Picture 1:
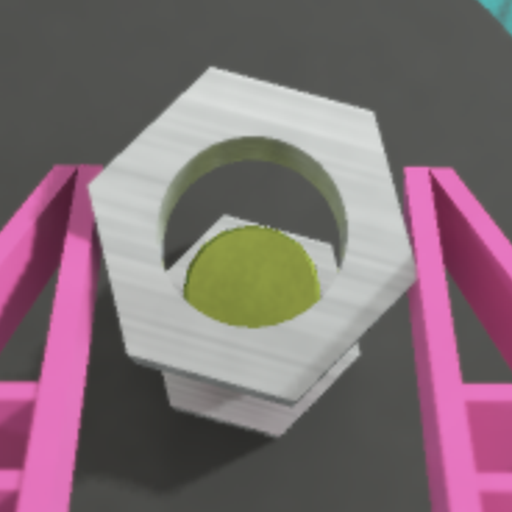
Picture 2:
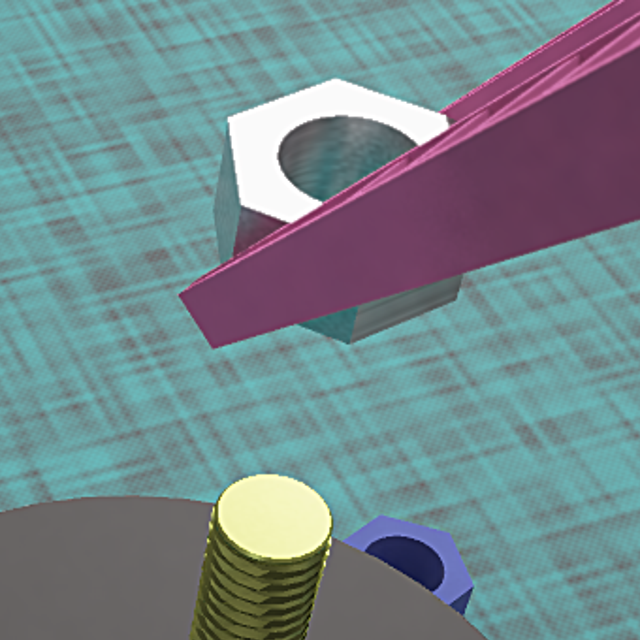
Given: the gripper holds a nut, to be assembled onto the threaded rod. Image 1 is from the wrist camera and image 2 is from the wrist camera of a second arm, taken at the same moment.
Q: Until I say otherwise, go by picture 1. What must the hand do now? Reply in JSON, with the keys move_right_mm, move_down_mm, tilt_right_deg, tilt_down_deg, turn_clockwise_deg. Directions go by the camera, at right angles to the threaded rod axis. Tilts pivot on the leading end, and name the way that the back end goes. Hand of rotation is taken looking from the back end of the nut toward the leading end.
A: {"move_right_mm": 0.0, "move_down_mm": 0.1, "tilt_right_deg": 0, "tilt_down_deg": 0, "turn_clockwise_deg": 0}
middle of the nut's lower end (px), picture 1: (252, 248)
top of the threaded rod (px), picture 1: (252, 293)
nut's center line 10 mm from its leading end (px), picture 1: (252, 231)
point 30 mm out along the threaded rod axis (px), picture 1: (252, 254)
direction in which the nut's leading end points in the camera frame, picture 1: [-0.03, 0.27, 0.96]
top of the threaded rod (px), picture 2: (274, 515)
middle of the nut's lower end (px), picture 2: (331, 257)
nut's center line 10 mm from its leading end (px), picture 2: (352, 163)
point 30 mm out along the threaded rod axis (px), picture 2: (326, 283)
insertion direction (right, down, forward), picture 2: [0.00, 0.65, 0.76]
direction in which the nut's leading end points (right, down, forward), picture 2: [0.00, 0.65, 0.76]
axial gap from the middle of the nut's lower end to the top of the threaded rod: 32.9 mm
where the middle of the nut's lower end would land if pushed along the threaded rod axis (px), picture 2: (273, 515)
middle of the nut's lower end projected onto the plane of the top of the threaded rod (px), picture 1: (251, 292)
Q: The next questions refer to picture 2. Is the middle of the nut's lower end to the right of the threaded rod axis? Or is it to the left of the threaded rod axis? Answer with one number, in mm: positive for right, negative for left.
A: -0.1
